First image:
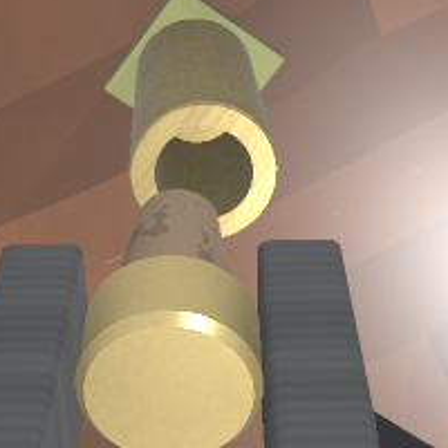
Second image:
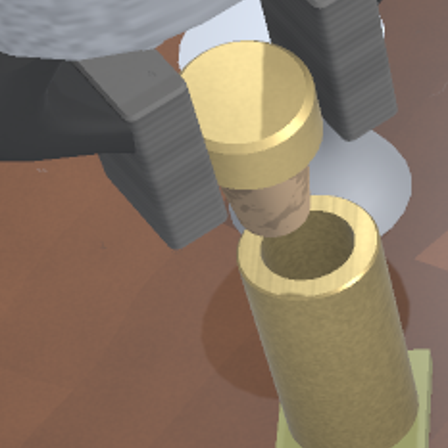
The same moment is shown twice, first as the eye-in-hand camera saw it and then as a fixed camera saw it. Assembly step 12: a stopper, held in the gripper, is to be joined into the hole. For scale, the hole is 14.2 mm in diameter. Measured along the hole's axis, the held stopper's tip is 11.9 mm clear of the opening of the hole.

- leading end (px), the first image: (177, 223)
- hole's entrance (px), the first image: (203, 173)
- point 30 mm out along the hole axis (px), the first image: (215, 298)
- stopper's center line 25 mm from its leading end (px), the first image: (169, 378)
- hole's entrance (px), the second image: (307, 244)
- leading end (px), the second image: (273, 207)
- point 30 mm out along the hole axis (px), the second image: (268, 100)
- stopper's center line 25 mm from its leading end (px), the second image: (243, 101)
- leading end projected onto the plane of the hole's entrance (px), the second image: (289, 261)
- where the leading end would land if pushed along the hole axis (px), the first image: (176, 181)
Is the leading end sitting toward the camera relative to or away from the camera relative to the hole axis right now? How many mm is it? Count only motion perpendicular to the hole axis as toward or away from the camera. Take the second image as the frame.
toward, 2.4 mm
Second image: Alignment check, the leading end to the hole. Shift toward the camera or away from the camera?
away
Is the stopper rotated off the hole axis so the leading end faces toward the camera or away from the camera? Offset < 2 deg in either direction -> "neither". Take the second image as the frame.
away
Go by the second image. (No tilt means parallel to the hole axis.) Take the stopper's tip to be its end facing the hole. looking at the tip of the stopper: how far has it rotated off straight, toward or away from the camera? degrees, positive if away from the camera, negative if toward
+9°
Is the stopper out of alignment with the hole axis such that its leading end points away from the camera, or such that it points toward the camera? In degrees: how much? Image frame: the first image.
toward, 8 deg
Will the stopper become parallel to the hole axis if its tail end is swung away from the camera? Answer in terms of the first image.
no
